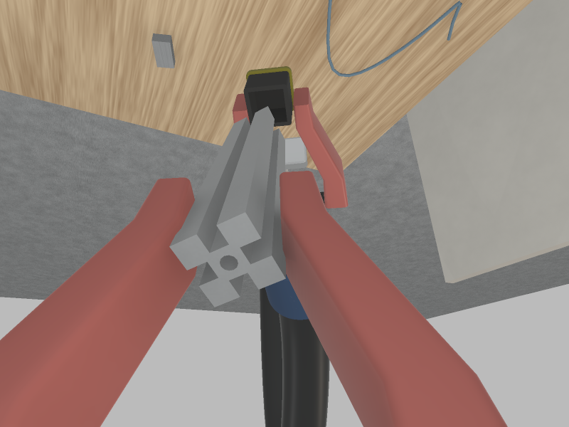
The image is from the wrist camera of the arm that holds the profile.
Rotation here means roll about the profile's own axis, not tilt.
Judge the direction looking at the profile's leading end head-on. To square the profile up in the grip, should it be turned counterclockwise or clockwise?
counterclockwise

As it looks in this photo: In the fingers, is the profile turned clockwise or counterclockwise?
counterclockwise

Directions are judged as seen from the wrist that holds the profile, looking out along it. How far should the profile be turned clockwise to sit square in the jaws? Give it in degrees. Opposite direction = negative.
23

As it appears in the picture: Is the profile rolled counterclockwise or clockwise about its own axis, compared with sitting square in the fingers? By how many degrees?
counterclockwise, 23°
